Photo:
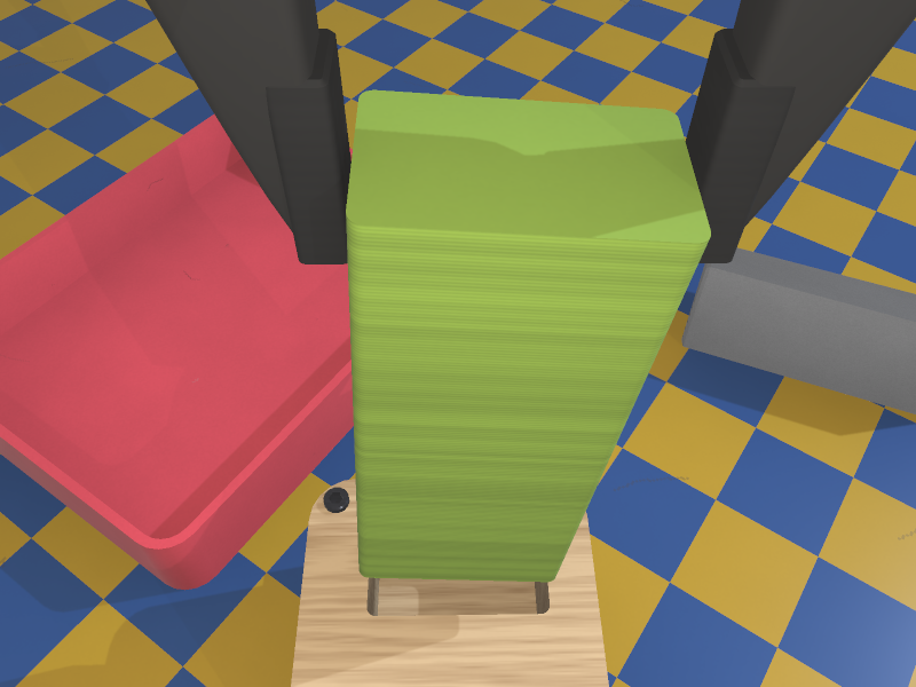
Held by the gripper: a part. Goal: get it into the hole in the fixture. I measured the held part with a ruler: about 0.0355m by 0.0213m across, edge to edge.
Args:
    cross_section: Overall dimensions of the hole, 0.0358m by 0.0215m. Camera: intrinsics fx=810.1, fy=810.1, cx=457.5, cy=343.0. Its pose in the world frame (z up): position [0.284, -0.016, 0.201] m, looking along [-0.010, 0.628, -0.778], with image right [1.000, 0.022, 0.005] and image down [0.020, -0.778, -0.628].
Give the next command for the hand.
Tilt the part's top 4 degrees left, pivoting on its tip. Then slide it straight in.

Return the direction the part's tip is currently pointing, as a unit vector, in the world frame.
[-0.08, 0.01, -1.00]

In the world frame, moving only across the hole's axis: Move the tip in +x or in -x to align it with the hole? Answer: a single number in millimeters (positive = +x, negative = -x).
0

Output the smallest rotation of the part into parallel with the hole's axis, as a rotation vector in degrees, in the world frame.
[-1, -4, 0]

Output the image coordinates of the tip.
x=458, y=524

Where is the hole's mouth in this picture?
x=457, y=562

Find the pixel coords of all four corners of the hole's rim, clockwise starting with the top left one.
x=371, y=515, x=541, y=513, x=550, y=613, x=366, y=616

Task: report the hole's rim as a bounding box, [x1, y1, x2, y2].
[366, 513, 550, 616]

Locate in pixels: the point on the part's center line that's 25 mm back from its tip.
x=470, y=456

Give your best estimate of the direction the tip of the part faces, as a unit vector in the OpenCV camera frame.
[-0.08, 0.61, 0.79]

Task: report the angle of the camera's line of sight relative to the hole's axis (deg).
24 degrees

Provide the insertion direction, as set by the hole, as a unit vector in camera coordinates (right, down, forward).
[0.00, 0.63, 0.78]

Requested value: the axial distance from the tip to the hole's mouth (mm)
17 mm

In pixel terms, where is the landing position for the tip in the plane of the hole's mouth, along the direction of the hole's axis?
x=457, y=562

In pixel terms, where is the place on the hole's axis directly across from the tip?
x=458, y=524

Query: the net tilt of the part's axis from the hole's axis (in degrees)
4 degrees
